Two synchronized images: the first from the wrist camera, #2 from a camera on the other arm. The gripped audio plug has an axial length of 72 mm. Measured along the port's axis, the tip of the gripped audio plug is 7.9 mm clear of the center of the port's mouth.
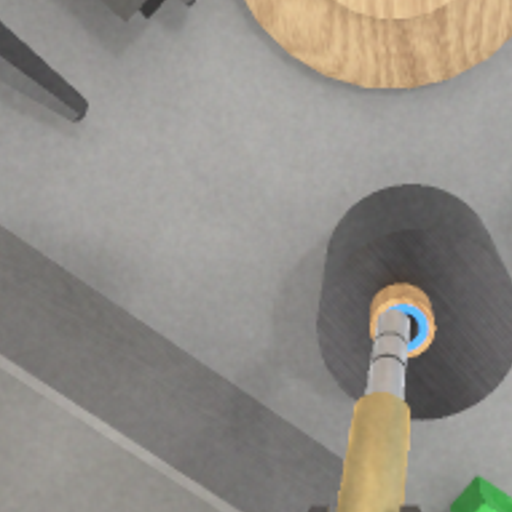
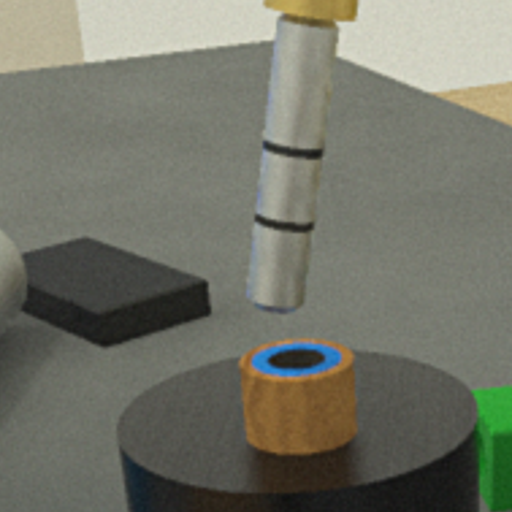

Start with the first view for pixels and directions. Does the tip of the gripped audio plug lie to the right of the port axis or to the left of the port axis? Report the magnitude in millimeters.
left, 1.6 mm
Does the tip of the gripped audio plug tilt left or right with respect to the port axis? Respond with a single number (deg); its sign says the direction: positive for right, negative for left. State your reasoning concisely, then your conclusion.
Tip at (393, 320)
50 mm back along its center line: (371, 499)
If it were straight, that would be at (404, 446)
The difference has a component of 38.7 px left
At about 7.04 px/mm, that's 38.7 / 7.04 = 5.5 mm
Its rear end leans asin(5.5 / 50) = 6° that way, so its tip points right
Final answer: 6
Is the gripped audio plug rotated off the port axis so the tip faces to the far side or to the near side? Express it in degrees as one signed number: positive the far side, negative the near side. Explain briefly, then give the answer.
Tip at (393, 320)
50 mm back along its center line: (371, 499)
If it were straight, that would be at (404, 446)
The difference has a component of 52.9 px to the far side
At about 6.22 px/mm, that's 52.9 / 6.22 = 8.5 mm
Its rear end leans asin(8.5 / 50) = 10° that way, so its tip points to the near side
Final answer: -10
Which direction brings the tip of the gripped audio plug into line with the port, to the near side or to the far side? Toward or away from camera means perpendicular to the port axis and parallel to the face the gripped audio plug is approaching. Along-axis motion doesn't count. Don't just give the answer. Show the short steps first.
The first view: tip at (393, 320), port at (402, 328)
The second view: tip at (274, 307), port at (296, 359)
Let g be the gap along the axis, d the offset away from the first view's camera, and s the offset to the right in the first view
s ≈ -1.6 mm
In the first view it looks -1.6 mm out along the axis: 0.36 g + 0.93 d + 0.01 s = -1.6
In the second view it looks 5.7 mm out along the axis: 0.94 g + 0.26 d + 0.23 s = 5.7
Solving: g = 7.8 mm, d = -4.7 mm
Final answer: far side
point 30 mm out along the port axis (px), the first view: (409, 391)
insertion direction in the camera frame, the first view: [0.00, -0.29, 0.96]
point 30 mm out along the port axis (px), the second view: (276, 85)
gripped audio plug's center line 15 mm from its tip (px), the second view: (291, 166)
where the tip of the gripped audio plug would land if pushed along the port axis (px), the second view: (280, 375)
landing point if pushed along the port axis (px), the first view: (392, 307)
